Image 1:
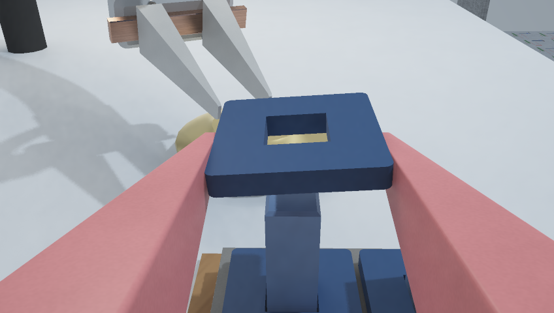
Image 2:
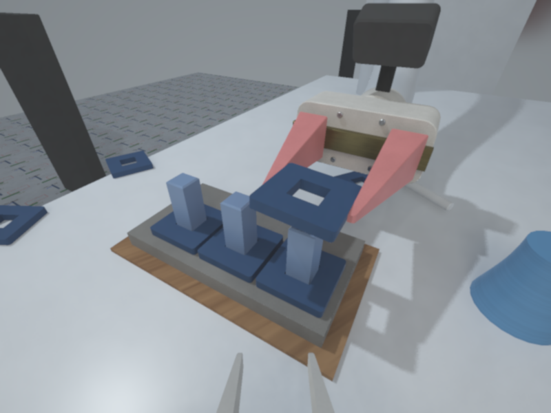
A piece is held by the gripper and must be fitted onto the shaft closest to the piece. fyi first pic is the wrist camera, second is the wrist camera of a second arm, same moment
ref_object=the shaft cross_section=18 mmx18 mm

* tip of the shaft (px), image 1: (292, 197)
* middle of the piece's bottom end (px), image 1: (297, 148)
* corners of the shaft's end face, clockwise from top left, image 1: (270, 185), (314, 185), (317, 211), (268, 211)
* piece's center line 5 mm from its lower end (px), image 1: (296, 134)
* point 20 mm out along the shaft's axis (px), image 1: (293, 144)
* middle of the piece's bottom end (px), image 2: (307, 201)
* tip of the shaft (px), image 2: (307, 224)
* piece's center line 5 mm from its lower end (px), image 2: (308, 194)
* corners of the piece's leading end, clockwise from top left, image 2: (247, 207), (288, 171), (360, 196), (332, 244)
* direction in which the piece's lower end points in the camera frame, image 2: [-0.08, 0.80, 0.60]
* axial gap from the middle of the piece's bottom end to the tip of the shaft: 17.9 mm
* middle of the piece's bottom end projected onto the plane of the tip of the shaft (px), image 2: (304, 224)
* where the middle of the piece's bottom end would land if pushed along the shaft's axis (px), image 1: (296, 195)
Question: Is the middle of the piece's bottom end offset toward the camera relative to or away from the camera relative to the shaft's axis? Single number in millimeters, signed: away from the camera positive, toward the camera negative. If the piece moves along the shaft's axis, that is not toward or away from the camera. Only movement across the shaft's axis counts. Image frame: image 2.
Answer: -0.5
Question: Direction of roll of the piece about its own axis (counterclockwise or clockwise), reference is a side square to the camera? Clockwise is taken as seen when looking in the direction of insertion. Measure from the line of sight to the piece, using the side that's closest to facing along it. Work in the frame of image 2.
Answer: clockwise
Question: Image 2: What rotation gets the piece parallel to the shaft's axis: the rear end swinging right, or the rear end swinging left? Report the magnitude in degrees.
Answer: left, 3.9°
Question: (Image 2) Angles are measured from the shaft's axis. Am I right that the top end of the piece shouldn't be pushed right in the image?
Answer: Yes
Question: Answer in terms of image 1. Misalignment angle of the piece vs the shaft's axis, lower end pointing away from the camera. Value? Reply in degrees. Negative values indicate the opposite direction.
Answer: 1.7
